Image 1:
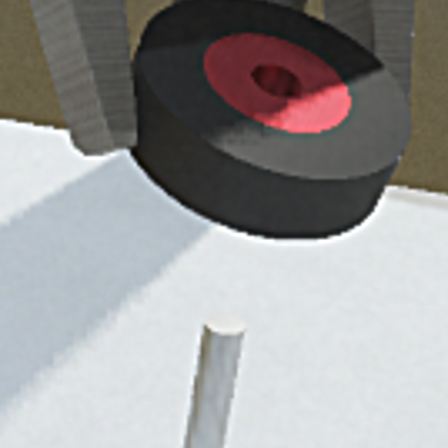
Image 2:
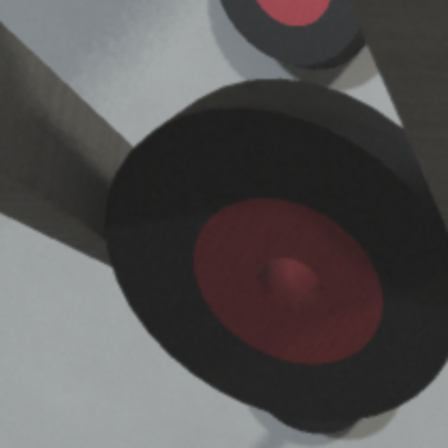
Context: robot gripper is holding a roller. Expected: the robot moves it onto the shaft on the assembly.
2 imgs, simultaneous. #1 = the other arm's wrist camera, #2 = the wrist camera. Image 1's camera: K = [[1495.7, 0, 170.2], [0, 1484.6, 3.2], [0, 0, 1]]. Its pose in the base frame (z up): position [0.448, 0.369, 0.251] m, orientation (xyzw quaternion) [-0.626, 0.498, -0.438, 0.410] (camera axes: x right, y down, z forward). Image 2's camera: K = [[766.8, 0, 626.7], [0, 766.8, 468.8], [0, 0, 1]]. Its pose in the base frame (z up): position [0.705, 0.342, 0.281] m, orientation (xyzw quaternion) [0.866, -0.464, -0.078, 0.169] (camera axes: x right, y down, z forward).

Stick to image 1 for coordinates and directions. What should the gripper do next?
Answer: Tilt the roller's rear end 11° left and 16° farther from the camera, pivoting on its leading end. Move the roller 0.8 mm right and 1.1 mm closer to the camera. Then push it straight on.
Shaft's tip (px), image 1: (224, 323)
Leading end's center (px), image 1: (250, 145)
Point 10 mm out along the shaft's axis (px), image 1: (233, 269)
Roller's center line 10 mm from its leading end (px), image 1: (269, 97)
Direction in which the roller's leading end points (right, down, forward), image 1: [-0.28, 0.79, 0.54]
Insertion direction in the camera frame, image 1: [-0.14, 0.95, 0.28]
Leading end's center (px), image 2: (319, 243)
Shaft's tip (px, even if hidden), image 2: (380, 235)
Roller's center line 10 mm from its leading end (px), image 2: (298, 275)
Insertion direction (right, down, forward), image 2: [-0.02, -0.36, 0.93]
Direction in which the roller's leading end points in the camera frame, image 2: [-0.02, -0.65, 0.76]
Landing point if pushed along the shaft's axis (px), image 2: (379, 228)
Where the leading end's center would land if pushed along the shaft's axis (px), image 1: (220, 319)
